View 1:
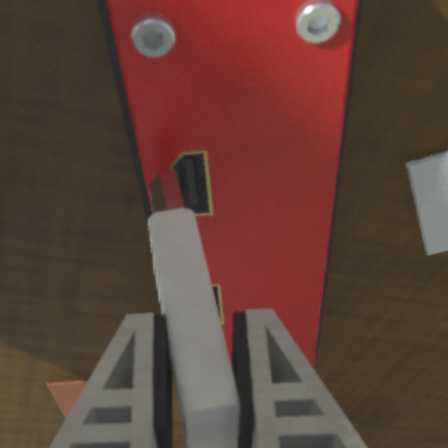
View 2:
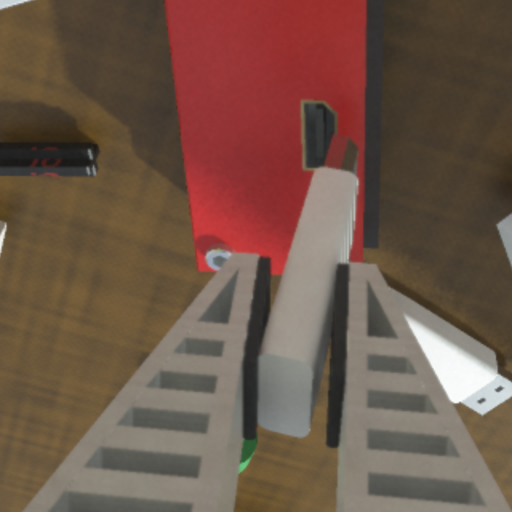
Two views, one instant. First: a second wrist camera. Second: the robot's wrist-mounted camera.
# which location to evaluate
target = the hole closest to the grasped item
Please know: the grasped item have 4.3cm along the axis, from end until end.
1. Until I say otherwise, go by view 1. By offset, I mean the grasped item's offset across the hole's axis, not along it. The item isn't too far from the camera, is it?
No, it isn't.

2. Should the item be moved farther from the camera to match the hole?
Yes

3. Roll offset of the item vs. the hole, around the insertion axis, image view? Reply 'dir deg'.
cw 4

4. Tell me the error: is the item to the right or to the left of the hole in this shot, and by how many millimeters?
To the left, 4.7 millimeters

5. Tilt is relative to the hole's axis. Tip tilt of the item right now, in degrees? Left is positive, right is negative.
+9°

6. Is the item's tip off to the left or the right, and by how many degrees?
The left, 9°

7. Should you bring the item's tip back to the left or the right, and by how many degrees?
The right, 9°
